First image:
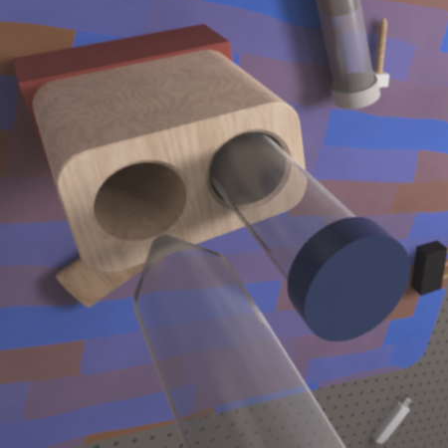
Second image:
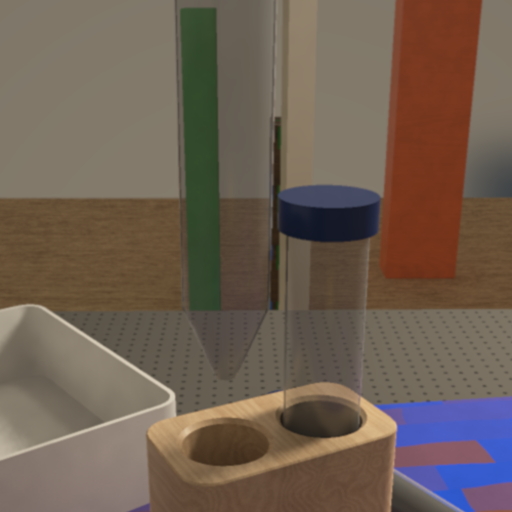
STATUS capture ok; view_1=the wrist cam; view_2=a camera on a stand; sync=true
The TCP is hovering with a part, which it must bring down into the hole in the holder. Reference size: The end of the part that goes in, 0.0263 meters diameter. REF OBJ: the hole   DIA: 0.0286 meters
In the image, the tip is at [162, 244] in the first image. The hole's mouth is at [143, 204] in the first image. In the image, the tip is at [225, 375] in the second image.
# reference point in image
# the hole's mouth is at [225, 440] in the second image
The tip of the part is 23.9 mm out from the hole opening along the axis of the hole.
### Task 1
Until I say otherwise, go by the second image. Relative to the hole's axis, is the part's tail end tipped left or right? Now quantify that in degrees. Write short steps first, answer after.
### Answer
Tip at [225, 375]
50 mm back along its center line: [225, 220]
If it were straight, that would be at [223, 218]
The difference has a component of 2.1 px right
At about 3.48 px/mm, that's 2.1 / 3.48 = 0.6 mm
Its tail end leans asin(0.6 / 50) = 1° that way, so its tip points left
So: 1 deg right
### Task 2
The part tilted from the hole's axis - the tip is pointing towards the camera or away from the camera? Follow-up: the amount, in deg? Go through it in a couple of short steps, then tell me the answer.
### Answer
Tip at [225, 375]
50 mm back along its center line: [225, 220]
If it were straight, that would be at [223, 218]
The difference has a component of 1.6 px towards the camera
At about 0.87 px/mm, that's 1.6 / 0.87 = 1.8 mm
Its tail end leans asin(1.8 / 50) = 2° that way, so its tip points away from the camera
So: 2 deg away
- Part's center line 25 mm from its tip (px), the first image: [187, 294]
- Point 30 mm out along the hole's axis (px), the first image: [167, 251]
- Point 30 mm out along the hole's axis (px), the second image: [224, 355]
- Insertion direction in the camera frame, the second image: [-0.01, 0.92, 0.38]
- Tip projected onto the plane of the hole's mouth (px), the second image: [226, 442]
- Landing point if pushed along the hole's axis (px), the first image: [143, 207]
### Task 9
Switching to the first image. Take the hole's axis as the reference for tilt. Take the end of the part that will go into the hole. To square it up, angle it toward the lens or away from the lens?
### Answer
Away from the lens
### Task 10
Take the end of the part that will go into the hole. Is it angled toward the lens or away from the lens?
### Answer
Toward the lens
